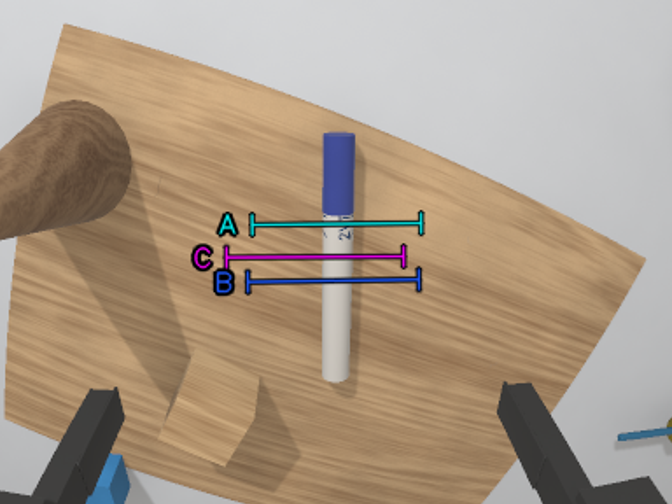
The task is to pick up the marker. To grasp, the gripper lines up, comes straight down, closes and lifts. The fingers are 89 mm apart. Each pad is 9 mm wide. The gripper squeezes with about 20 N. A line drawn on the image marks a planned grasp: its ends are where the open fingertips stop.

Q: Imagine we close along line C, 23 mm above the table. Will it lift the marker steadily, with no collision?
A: No
